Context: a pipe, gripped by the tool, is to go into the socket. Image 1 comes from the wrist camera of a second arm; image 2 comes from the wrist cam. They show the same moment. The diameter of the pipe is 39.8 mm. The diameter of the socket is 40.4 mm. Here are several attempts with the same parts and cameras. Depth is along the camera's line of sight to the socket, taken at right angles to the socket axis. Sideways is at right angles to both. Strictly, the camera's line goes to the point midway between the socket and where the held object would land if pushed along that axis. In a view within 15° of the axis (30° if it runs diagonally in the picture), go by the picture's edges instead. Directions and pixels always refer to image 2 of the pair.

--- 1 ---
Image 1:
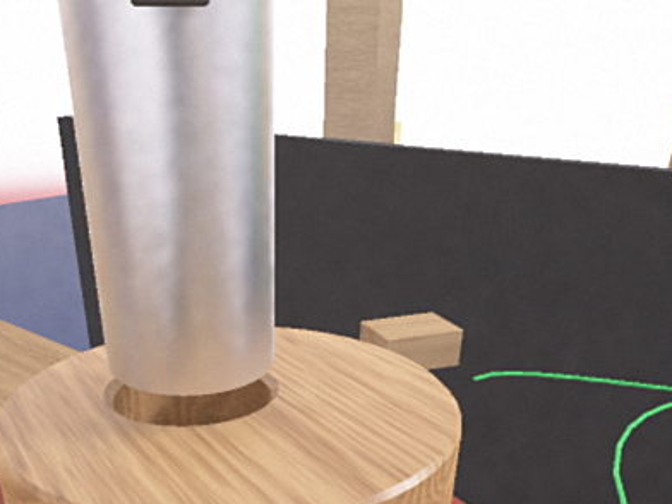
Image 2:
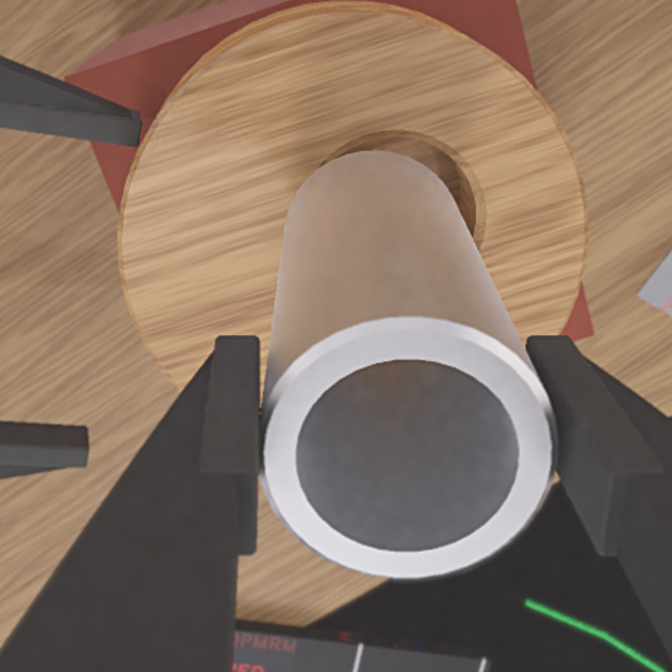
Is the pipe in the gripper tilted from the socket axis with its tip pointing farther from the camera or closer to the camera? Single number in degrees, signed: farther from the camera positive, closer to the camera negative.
+1
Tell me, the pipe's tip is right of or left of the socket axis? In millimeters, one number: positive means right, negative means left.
-5.4
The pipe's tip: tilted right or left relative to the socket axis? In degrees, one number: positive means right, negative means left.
+3
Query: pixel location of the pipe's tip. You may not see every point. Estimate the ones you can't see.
[371, 236]
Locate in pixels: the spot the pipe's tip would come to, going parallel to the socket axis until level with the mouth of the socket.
[367, 223]
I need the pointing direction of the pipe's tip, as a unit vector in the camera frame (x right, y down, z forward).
[0.05, -0.34, 0.94]

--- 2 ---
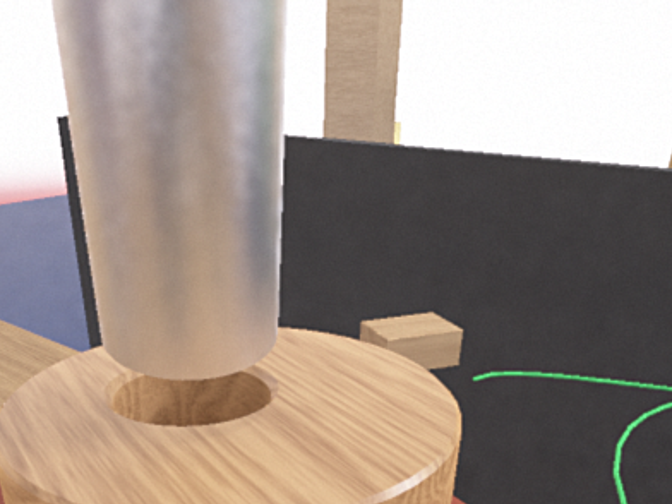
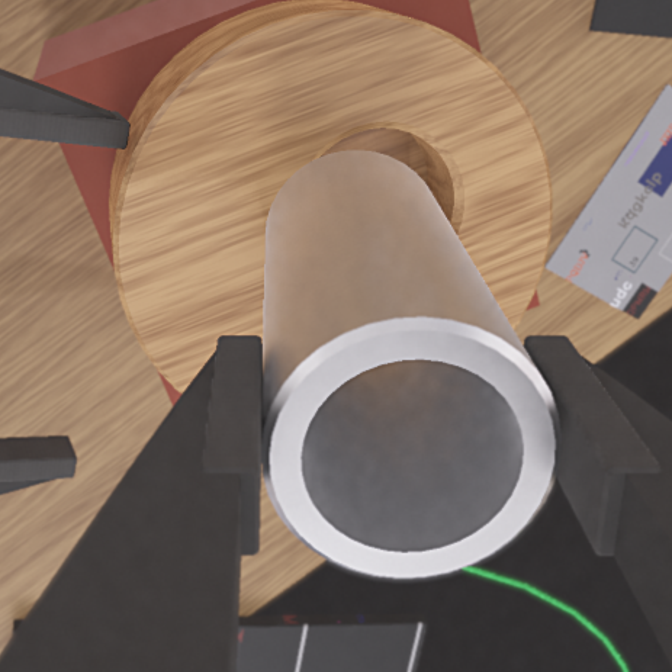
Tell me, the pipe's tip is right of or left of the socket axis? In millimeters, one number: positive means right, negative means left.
-12.0
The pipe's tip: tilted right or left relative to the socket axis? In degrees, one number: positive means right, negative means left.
+11
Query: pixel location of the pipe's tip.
[353, 236]
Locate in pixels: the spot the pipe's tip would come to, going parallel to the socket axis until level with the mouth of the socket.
[332, 211]
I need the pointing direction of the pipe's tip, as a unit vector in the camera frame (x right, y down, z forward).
[0.00, -0.34, 0.94]

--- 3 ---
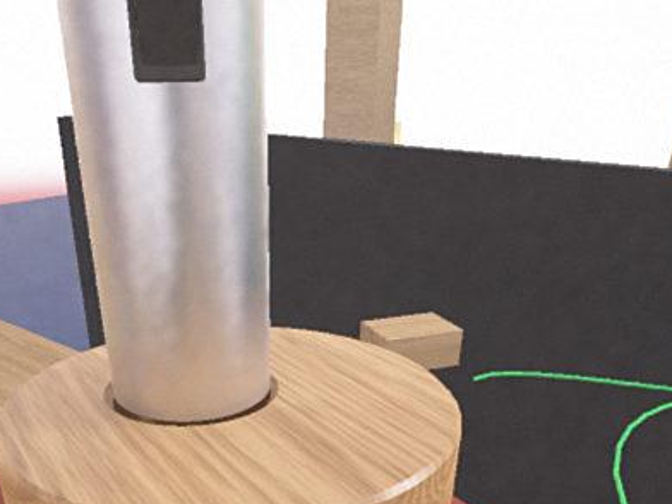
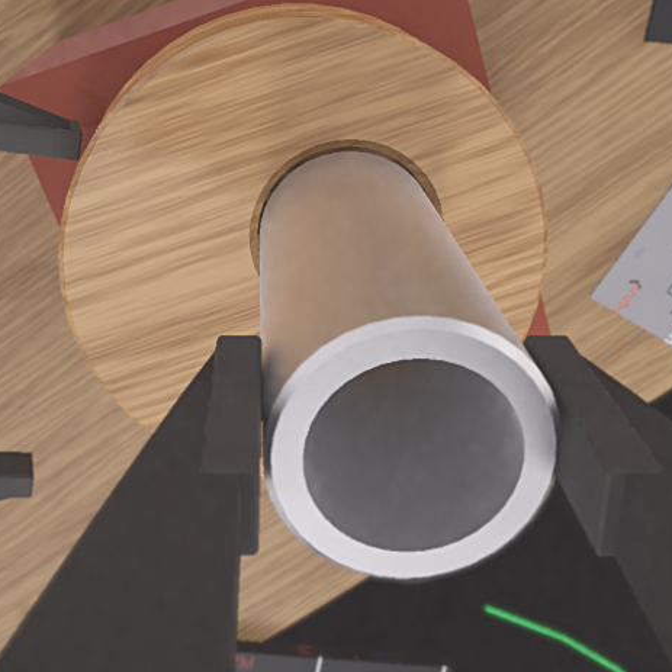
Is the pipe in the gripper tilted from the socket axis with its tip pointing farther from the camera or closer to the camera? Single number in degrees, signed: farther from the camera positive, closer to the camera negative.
+1
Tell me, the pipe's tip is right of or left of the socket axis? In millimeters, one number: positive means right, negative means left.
-0.1
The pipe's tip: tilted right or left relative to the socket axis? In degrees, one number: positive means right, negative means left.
+2
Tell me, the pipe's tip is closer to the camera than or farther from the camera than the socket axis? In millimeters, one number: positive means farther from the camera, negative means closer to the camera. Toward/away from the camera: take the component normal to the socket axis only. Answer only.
+0.1
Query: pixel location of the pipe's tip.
[347, 237]
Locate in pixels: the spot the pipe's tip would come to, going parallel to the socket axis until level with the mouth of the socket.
[346, 236]
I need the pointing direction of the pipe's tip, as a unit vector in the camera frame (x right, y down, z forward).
[-0.02, -0.33, 0.94]

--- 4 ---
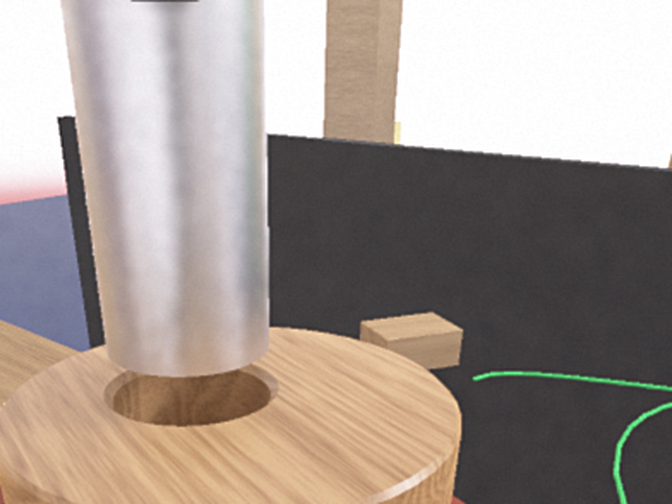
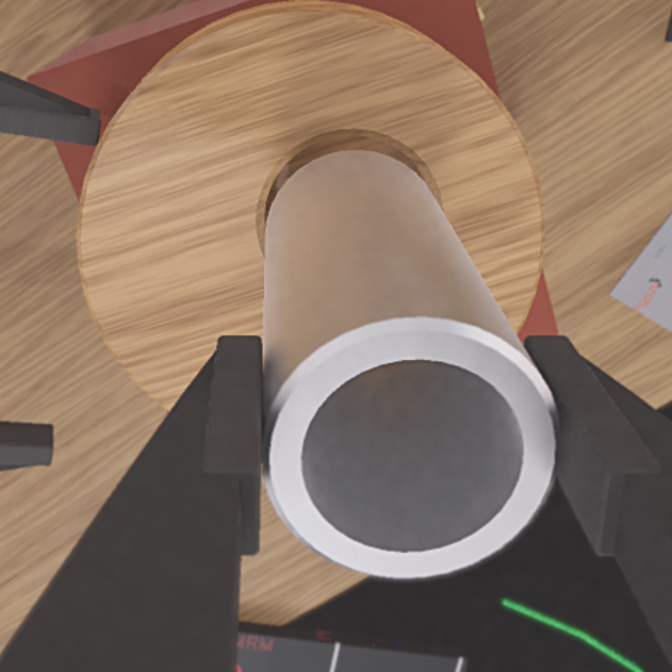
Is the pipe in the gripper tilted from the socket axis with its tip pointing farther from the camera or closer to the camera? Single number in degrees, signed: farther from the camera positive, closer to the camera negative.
0
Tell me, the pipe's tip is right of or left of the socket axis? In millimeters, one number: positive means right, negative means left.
0.0
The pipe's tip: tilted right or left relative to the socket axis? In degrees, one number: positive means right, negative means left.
0
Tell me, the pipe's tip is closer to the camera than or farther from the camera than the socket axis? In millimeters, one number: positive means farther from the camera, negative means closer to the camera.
0.0
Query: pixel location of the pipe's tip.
[353, 236]
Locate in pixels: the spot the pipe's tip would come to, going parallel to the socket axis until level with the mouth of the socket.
[349, 221]
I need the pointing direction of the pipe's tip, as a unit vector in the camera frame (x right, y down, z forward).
[0.00, -0.34, 0.94]
